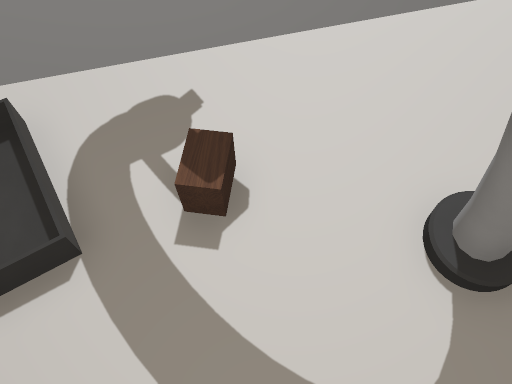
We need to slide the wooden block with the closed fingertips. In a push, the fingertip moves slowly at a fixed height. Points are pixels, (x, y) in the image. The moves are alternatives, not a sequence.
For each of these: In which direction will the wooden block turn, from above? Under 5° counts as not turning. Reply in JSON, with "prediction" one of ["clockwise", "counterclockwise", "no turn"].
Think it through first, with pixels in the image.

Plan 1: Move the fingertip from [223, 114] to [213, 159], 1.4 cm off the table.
Center of mass: [207, 173]
The line of the push goes through the center of mass.
That leaves almost no lever to turn it.
Answer: {"prediction": "no turn"}

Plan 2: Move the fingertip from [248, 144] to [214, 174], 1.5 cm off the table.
Center of mass: [207, 173]
The line of the push goes through the center of mass.
That leaves almost no lever to turn it.
Answer: {"prediction": "no turn"}
